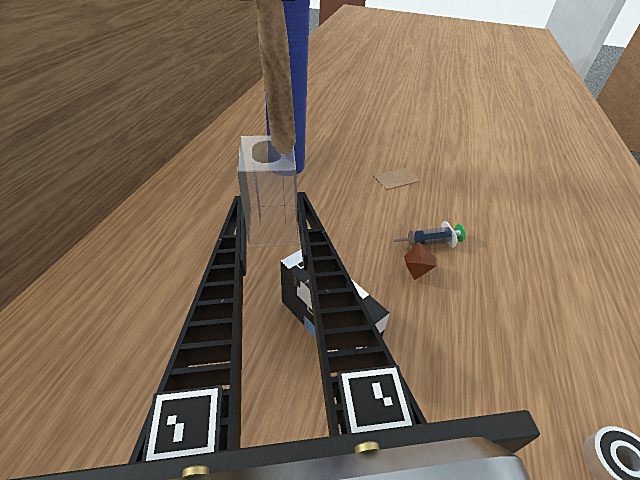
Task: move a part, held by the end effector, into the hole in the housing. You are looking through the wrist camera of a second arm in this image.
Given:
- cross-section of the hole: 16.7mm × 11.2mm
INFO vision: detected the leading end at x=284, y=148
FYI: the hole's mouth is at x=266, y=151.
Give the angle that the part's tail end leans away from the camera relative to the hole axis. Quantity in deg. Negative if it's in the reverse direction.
2
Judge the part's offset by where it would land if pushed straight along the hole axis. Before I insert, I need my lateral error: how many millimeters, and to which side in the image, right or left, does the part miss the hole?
6.7 mm, right
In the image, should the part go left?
Yes
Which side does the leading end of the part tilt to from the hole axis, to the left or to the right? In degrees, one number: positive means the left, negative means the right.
-3
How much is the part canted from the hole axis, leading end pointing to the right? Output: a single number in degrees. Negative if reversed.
3
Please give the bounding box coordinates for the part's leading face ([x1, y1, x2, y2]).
[277, 143, 291, 153]
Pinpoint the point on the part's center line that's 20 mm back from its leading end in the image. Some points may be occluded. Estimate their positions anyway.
x=279, y=94
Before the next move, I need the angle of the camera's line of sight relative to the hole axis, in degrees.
60
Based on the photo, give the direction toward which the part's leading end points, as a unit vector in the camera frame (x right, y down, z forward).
[0.03, 0.75, 0.66]
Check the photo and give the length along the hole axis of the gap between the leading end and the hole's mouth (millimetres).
2.0
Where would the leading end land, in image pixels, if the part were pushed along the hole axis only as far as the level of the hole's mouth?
x=284, y=153
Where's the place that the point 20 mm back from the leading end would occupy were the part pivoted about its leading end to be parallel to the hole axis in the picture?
x=281, y=95
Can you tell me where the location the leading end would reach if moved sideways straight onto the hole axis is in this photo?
x=266, y=146
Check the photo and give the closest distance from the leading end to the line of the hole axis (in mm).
7.0
